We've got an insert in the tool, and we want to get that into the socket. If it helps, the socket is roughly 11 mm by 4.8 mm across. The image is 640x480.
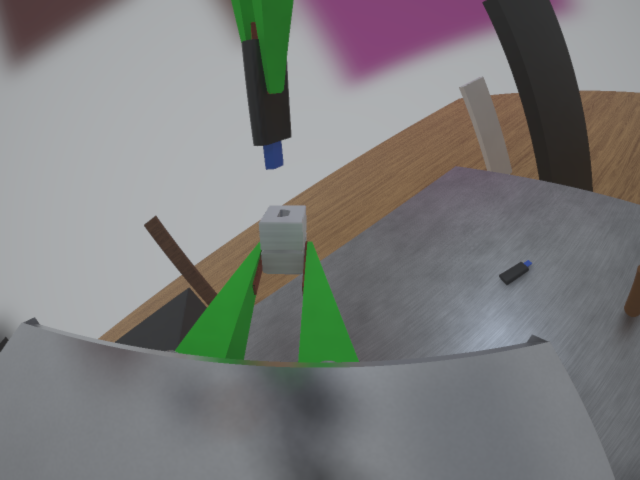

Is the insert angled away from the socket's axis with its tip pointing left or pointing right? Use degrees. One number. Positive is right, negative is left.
4
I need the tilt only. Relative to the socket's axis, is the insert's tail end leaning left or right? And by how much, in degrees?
left, 4°
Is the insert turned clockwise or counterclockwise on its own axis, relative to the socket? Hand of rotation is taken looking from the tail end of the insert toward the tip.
clockwise
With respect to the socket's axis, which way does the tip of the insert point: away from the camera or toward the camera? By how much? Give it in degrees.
away, 6°
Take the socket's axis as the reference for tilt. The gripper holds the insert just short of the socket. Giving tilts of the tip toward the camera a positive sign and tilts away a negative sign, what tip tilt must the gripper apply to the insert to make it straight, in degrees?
+6°
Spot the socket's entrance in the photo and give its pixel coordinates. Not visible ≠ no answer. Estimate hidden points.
(284, 213)
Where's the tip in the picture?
(276, 166)
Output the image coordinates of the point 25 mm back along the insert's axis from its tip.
(270, 106)
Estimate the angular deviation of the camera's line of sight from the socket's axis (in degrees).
72°
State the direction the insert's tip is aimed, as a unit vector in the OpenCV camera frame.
[0.06, 0.87, 0.48]
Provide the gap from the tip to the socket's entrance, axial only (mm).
20 mm
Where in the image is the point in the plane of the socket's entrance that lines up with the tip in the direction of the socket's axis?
(277, 213)
